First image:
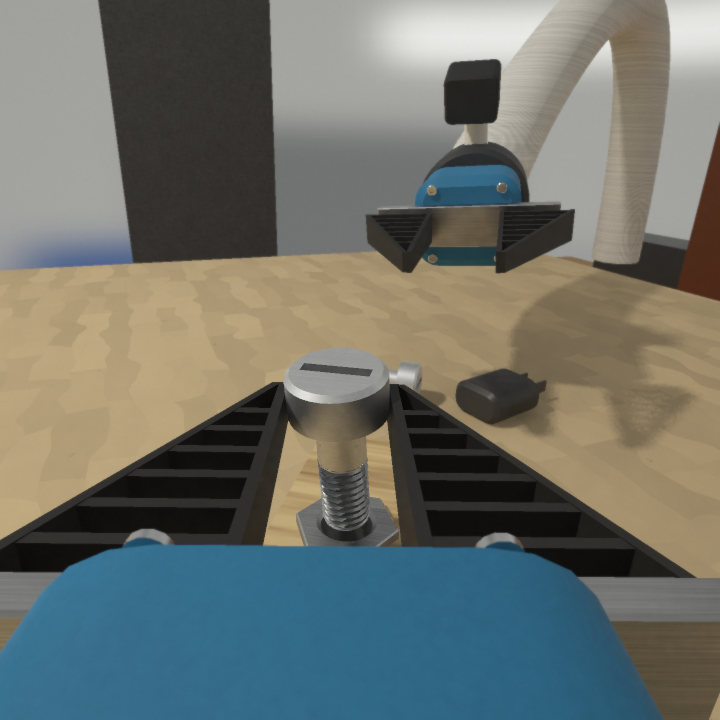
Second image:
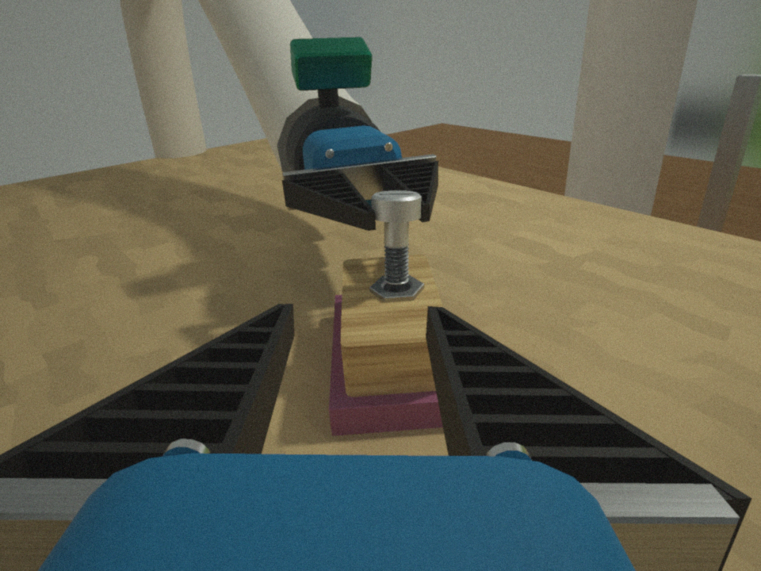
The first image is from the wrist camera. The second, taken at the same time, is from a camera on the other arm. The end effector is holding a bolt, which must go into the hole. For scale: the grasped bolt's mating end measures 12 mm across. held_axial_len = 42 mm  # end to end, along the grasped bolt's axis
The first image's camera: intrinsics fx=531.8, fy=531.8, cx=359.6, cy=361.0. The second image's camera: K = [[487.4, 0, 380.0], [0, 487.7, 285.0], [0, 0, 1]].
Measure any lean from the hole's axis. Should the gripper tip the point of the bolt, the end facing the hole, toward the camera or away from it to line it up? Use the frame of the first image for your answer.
Toward the camera
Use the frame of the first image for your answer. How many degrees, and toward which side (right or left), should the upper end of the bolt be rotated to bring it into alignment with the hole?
4.1° to the right
